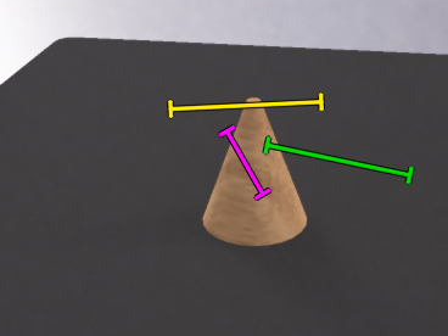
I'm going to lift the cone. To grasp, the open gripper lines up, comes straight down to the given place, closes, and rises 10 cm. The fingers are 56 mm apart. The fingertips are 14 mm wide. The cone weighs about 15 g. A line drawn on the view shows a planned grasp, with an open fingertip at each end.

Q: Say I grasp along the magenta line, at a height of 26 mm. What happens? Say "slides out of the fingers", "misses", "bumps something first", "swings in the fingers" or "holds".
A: holds
